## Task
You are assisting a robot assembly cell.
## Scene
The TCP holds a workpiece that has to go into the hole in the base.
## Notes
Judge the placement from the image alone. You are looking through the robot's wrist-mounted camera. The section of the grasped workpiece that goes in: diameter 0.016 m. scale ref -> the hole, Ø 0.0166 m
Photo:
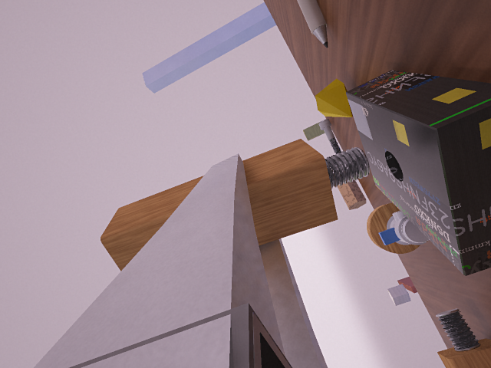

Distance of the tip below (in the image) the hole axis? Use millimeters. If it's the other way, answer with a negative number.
-8.3
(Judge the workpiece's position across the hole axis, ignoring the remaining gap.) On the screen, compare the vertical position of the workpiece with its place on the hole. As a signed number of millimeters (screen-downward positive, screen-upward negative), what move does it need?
+8.3 mm
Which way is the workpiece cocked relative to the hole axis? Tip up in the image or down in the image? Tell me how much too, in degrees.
Down, 3 degrees
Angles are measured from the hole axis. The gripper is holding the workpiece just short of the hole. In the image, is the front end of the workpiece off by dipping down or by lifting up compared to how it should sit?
down
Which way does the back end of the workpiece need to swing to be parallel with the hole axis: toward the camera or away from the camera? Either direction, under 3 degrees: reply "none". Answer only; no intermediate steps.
Away
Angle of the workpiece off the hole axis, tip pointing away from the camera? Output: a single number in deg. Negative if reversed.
11
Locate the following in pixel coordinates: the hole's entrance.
[393, 166]
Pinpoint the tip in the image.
[361, 161]
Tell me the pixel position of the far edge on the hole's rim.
[389, 167]
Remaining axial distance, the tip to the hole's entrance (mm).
13.4 mm
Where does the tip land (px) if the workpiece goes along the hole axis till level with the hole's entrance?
[388, 149]
